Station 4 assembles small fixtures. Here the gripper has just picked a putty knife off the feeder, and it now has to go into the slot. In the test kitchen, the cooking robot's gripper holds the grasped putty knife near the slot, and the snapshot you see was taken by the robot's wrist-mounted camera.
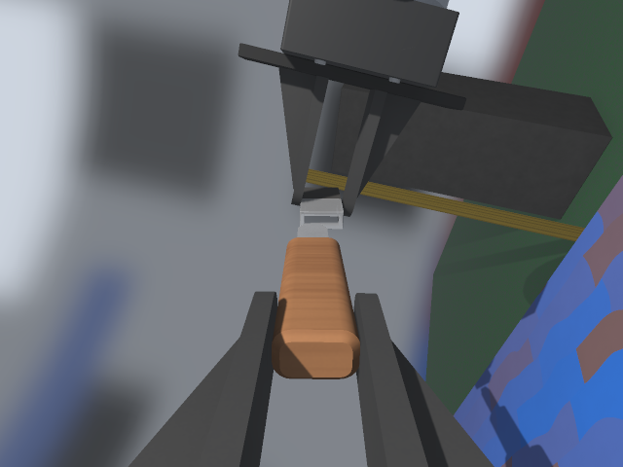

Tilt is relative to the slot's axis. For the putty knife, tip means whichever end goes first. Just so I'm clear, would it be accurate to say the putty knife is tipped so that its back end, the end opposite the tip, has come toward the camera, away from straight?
Yes

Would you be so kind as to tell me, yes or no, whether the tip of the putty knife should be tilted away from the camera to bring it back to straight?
No

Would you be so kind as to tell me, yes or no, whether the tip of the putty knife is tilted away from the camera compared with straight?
Yes

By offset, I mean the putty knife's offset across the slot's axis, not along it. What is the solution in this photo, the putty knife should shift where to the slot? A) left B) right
B

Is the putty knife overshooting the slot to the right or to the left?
left
